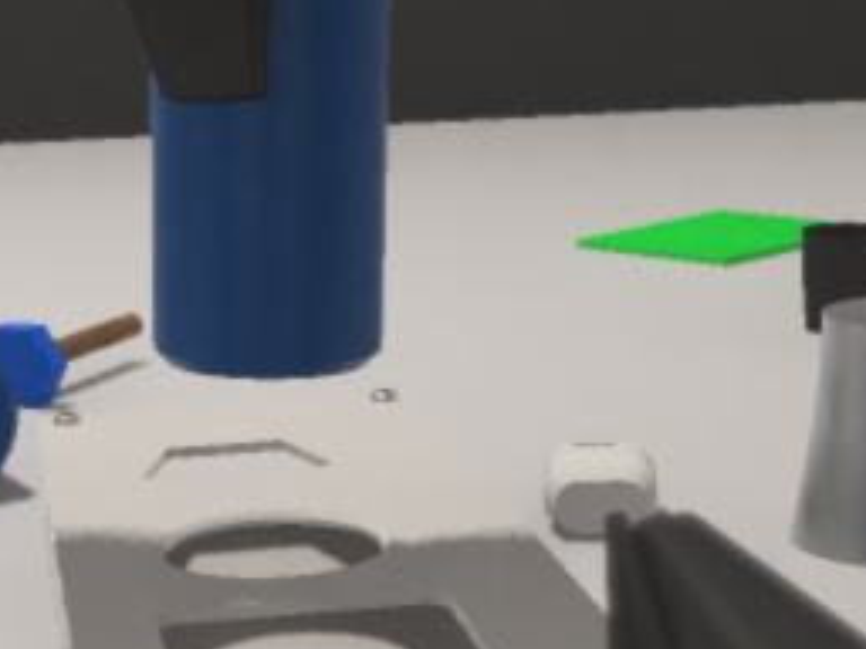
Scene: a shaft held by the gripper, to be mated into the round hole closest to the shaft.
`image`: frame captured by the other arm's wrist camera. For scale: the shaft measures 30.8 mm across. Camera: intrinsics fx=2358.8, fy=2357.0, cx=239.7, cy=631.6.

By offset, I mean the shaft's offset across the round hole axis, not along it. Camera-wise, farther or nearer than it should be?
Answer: Nearer
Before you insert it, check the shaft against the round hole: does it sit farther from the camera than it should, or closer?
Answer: Closer
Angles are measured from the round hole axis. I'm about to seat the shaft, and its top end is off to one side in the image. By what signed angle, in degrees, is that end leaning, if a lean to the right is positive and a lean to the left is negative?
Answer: 3°
